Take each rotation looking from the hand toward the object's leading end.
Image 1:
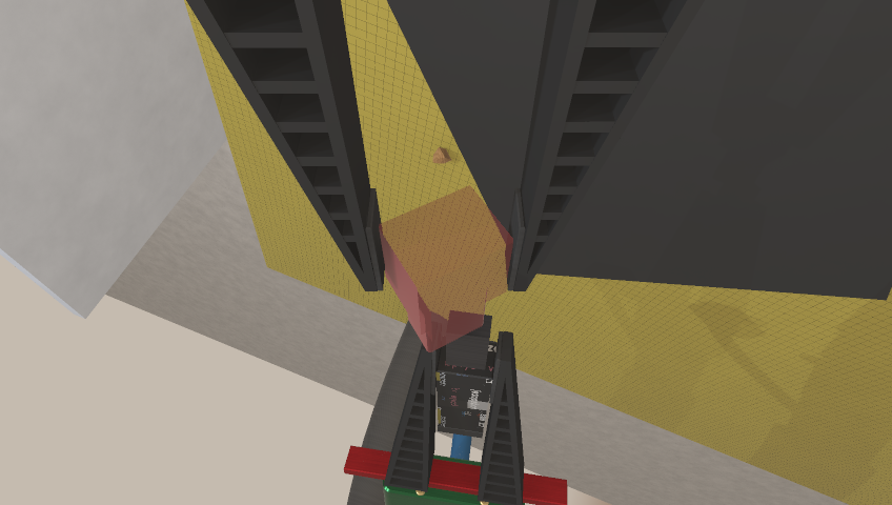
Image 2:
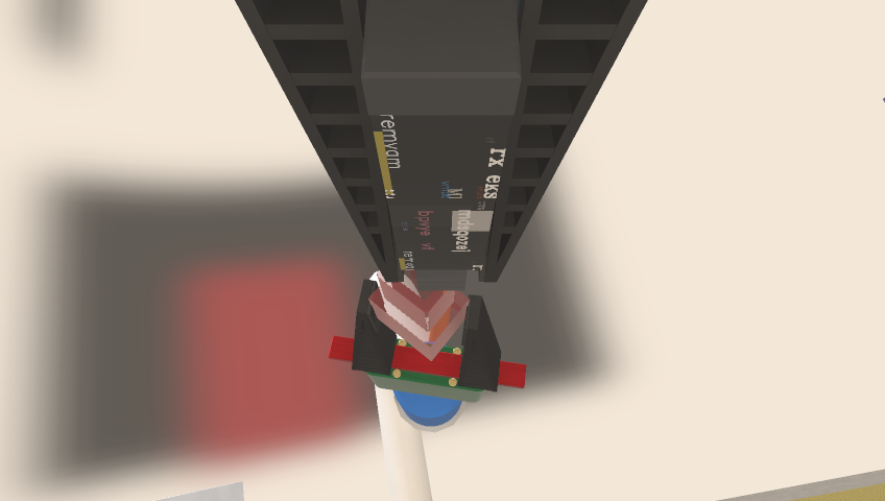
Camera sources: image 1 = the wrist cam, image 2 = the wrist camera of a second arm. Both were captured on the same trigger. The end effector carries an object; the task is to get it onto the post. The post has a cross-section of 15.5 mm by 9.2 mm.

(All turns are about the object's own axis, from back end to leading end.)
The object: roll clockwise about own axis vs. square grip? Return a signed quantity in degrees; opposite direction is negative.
-30
